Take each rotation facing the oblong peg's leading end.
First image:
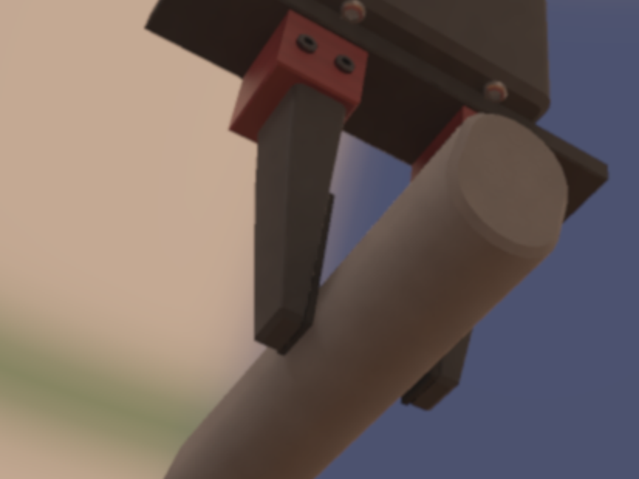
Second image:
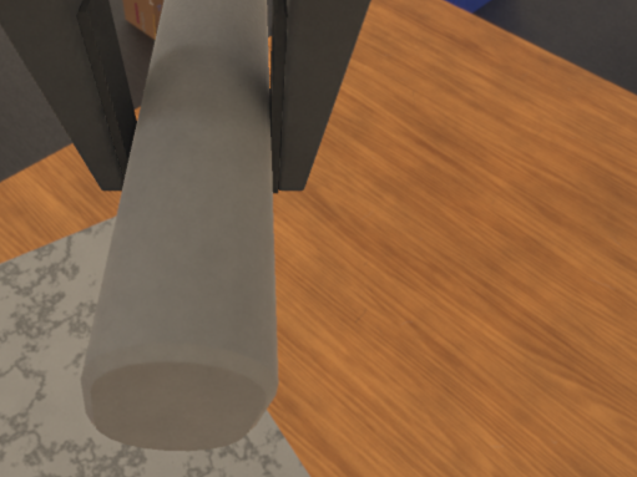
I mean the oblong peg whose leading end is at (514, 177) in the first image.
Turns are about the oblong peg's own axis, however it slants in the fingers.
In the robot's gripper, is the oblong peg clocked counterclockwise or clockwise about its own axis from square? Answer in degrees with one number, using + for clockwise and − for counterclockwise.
+12
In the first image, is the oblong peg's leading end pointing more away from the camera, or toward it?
toward
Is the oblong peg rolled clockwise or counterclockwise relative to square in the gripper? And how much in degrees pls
12 degrees clockwise
